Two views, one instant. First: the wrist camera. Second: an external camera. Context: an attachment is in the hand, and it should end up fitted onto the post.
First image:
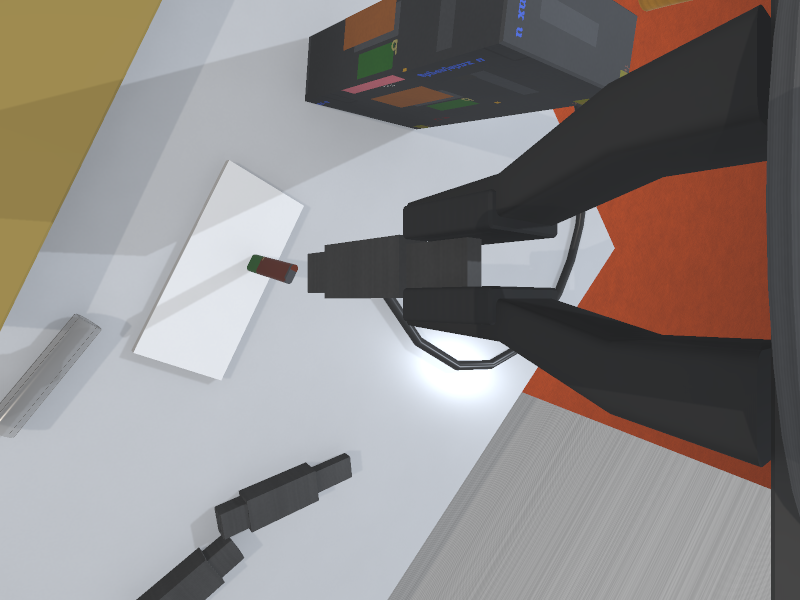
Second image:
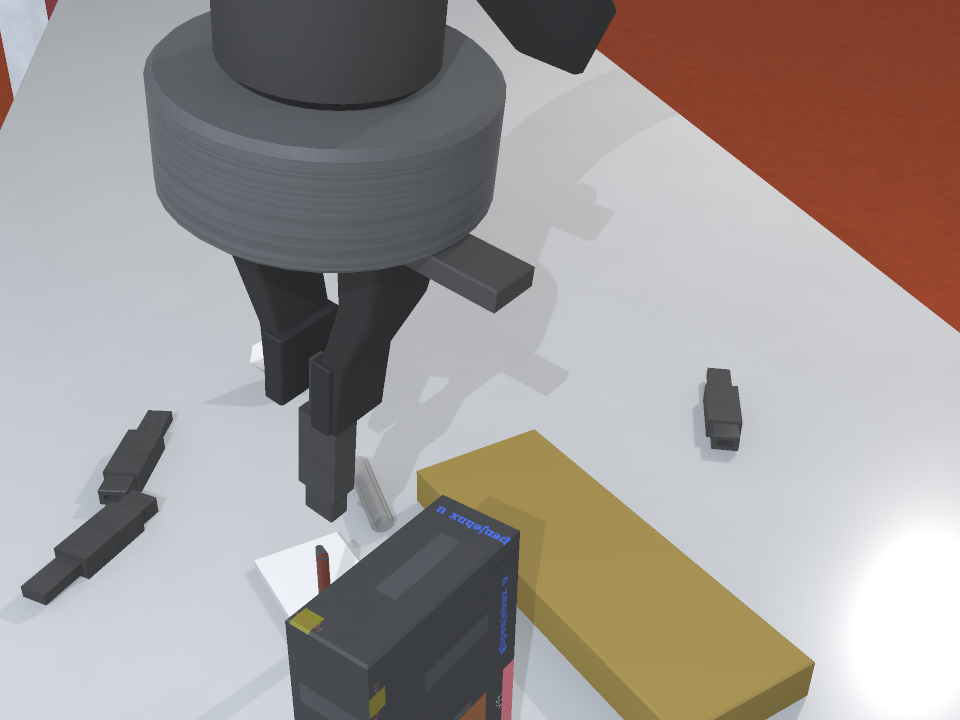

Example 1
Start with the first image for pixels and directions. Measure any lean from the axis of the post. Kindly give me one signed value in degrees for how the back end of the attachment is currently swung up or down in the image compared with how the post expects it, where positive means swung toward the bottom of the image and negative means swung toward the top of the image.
-10°

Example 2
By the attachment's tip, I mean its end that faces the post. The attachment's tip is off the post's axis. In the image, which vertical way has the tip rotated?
Down

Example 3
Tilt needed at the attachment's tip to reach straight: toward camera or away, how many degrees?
Away, 3°

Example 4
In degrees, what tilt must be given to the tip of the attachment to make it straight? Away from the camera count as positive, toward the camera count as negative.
+3°

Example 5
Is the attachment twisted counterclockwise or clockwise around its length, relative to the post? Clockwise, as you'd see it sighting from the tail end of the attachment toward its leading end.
counterclockwise

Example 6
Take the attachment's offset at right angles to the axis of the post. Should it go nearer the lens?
No

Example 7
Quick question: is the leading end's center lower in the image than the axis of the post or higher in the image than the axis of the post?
higher

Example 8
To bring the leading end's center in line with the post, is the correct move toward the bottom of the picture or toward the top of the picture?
down

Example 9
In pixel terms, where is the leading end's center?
[317, 273]

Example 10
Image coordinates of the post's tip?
[291, 274]

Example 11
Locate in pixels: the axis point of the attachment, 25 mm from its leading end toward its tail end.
[373, 269]

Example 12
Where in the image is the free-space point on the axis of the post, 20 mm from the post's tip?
[323, 283]

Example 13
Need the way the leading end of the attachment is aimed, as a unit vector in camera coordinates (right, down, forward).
[-0.67, 0.00, 0.74]

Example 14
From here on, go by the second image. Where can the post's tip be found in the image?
[321, 551]

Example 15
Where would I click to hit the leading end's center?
[326, 507]

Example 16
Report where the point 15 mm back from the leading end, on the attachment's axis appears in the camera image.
[326, 472]

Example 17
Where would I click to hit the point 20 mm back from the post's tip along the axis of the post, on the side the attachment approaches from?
[318, 499]

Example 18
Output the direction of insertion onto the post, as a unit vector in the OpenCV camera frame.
[-0.02, 0.87, 0.50]

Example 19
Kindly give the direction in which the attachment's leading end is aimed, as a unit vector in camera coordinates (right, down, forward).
[-0.10, 0.77, 0.64]

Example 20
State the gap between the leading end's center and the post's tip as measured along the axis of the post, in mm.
17

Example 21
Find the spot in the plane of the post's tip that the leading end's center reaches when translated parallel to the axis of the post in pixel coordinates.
[329, 553]

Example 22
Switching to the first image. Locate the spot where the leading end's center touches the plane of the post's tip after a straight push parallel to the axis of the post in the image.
[290, 266]
